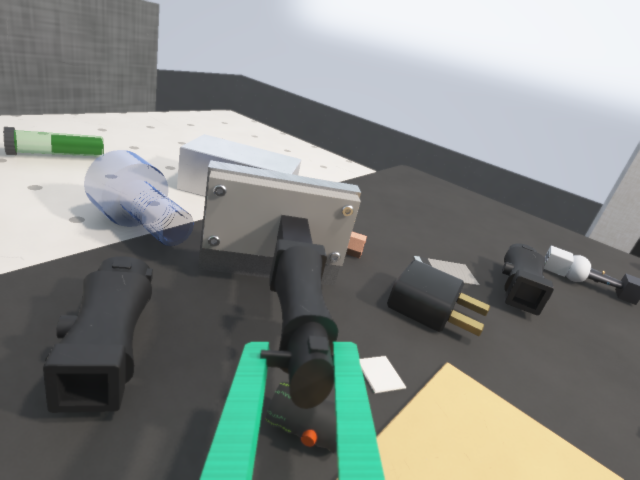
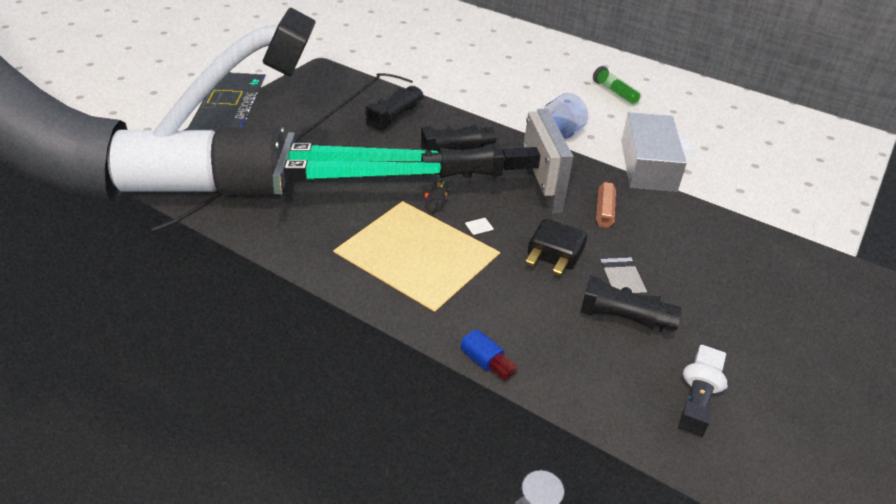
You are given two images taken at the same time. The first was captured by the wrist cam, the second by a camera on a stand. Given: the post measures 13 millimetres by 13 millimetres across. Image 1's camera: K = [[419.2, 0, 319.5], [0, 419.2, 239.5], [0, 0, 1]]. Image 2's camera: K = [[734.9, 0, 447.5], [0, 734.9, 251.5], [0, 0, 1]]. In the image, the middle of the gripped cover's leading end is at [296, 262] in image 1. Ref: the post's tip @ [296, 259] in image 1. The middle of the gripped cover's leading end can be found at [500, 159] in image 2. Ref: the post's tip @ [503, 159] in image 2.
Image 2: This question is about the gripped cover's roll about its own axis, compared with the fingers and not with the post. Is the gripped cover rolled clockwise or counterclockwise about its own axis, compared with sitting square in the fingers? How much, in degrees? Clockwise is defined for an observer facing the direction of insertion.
13° clockwise

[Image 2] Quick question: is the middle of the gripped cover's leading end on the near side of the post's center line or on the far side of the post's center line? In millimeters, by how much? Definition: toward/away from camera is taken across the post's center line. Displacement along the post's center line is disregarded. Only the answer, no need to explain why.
0.2 mm to the near side

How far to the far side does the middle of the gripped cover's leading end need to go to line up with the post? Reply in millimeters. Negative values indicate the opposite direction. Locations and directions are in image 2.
0.2

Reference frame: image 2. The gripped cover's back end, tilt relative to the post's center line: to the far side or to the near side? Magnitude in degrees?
0°

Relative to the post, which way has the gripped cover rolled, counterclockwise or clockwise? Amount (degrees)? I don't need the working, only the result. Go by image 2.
0°
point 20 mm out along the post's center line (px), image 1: [299, 286]
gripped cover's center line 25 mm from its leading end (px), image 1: [301, 297]
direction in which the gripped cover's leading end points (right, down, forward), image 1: [-0.12, -0.48, 0.87]
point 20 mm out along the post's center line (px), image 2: [480, 161]
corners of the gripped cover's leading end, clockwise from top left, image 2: [499, 142], [504, 156], [502, 176], [496, 162]
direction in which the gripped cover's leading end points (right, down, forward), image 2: [0.98, -0.08, 0.16]
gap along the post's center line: 2.6 mm
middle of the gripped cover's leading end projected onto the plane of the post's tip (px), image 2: [503, 159]
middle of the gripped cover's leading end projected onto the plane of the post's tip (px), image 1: [296, 259]
